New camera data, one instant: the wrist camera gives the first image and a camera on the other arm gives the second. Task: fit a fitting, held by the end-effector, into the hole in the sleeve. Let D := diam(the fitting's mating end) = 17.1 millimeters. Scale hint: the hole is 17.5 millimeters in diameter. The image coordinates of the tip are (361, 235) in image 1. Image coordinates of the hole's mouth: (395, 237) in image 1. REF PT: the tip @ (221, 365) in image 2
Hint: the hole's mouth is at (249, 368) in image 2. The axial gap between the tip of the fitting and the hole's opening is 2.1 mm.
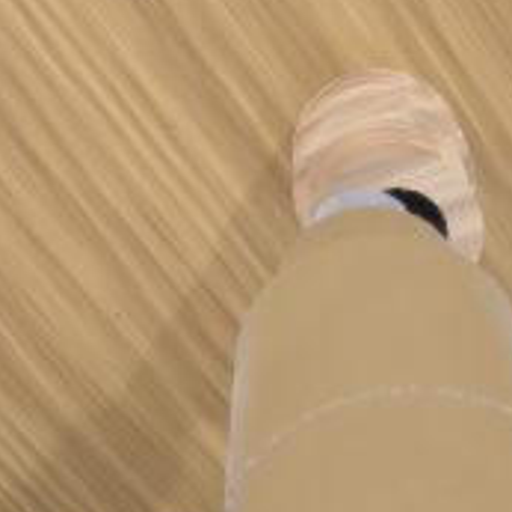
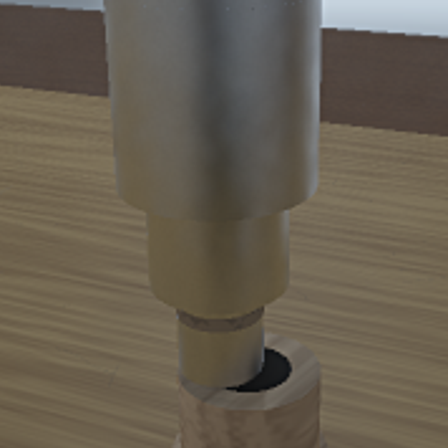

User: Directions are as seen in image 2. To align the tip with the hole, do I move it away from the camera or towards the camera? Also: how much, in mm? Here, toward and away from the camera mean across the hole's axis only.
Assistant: 2 mm away

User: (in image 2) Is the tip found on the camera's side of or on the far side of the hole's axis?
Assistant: Camera's side
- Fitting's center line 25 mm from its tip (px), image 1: (371, 310)
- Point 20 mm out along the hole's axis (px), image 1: (407, 295)
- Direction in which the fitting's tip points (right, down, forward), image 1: [0.00, -0.35, 0.94]
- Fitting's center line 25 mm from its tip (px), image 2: (218, 252)
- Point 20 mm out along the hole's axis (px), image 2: (248, 280)
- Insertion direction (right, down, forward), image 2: [0.00, 0.93, 0.37]
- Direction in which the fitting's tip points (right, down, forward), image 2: [0.00, 0.93, 0.37]
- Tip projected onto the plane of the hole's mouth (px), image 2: (221, 373)
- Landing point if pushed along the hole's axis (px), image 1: (360, 229)
